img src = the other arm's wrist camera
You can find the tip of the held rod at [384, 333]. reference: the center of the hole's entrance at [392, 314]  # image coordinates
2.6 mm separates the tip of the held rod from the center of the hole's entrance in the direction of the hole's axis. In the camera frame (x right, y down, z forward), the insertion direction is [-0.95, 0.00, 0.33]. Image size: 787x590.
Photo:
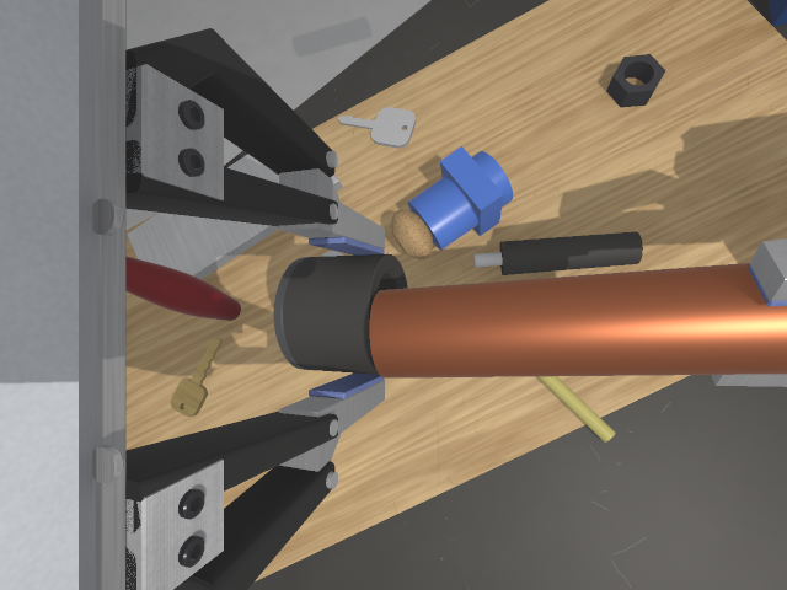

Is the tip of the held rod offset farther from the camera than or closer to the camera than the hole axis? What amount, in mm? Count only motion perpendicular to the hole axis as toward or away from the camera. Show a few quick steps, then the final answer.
Tip at [384, 333], hole at [392, 314]
Gap along the axis ≈ 2.6 mm
Pushed straight in, it lands at [378, 333]
Its miss has a component of 13.5 px closer to the camera
Scale that way ≈ 0.93 px/mm
Offset = 13.5 / 0.93 = 14.5 mm
=> 14.5 mm closer

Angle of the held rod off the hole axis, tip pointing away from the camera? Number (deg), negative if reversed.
-2

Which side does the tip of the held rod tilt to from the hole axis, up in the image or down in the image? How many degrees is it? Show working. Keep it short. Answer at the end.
Tip at [384, 333]
50 mm back along its center line: [528, 327]
If it were straight, that would be at [529, 338]
The difference has a component of 10.4 px up in the image
At about 3.07 px/mm, that's 10.4 / 3.07 = 3.4 mm
Its tail end leans asin(3.4 / 50) = 4° that way, so its tip points down in the image
=> 4° down
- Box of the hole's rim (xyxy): [376, 273, 404, 355]
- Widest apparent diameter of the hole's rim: 81 px
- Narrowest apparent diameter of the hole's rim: 28 px
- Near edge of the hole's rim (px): [376, 313]
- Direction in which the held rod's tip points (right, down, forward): [-0.96, 0.06, 0.28]
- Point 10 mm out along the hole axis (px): [416, 314]
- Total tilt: 5°
